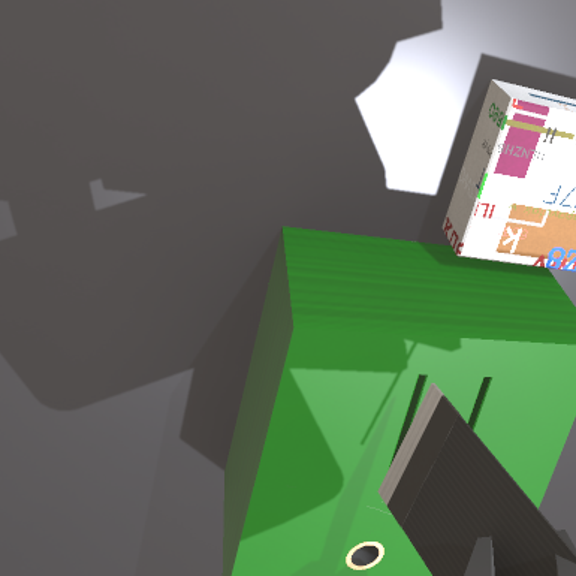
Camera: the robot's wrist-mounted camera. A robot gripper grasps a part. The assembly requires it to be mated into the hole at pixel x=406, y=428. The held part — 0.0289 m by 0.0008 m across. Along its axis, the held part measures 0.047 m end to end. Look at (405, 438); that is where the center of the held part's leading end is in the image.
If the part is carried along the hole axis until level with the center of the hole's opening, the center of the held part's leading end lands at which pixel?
(396, 406)
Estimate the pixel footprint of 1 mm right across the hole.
4.4
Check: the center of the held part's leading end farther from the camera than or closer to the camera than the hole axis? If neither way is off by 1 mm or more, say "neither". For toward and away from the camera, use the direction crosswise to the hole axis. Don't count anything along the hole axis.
Closer
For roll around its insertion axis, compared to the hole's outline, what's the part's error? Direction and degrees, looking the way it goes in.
Clockwise 10°
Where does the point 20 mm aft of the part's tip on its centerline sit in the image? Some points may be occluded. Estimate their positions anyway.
(457, 509)
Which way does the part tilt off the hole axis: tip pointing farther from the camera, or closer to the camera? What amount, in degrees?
10 degrees closer
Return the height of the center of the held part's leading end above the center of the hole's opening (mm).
10
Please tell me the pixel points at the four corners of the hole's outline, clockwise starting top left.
(419, 375), (426, 375), (393, 478), (386, 478)
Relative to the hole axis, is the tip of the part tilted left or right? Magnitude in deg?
17 degrees left
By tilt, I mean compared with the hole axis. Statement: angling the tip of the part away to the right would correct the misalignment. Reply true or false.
true
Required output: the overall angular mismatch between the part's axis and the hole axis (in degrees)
20
